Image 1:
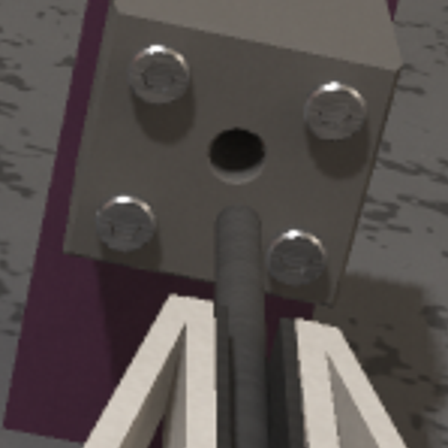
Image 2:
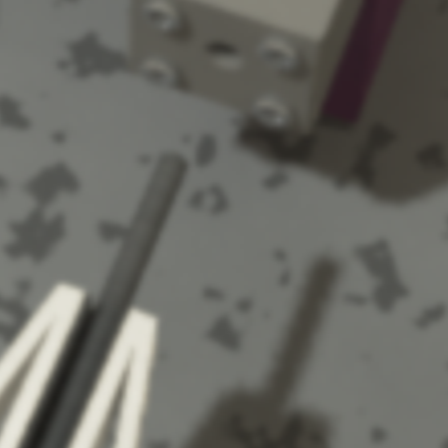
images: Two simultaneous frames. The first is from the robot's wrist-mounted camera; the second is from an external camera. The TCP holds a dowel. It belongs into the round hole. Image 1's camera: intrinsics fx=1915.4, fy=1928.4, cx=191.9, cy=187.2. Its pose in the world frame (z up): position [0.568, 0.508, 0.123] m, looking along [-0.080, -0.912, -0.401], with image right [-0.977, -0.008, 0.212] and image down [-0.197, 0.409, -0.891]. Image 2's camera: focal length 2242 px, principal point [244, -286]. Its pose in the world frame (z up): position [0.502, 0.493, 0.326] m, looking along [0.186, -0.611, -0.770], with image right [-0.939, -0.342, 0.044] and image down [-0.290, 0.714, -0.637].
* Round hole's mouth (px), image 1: [236, 155]
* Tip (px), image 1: [238, 222]
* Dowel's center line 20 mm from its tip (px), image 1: [240, 336]
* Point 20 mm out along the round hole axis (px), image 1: [239, 245]
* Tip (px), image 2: [175, 158]
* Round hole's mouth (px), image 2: [225, 55]
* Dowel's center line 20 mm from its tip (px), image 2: [120, 288]
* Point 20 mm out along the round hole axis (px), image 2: [173, 174]
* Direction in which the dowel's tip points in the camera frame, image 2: [0.34, -0.73, 0.59]
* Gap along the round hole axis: 18 mm
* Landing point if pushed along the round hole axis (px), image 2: [222, 49]
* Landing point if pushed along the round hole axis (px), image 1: [235, 142]
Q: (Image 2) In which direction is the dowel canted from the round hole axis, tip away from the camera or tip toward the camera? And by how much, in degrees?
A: Toward, 2°
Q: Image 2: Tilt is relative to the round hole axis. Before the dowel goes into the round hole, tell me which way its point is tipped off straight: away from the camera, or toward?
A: Toward
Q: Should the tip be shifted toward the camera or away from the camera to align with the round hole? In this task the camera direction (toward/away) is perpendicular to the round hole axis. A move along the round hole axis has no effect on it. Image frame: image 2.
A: Away
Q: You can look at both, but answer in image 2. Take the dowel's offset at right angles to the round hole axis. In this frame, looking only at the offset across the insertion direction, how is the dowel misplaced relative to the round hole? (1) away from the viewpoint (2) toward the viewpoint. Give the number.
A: 2
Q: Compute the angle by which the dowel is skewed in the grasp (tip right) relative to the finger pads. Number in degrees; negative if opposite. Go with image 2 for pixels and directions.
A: 0
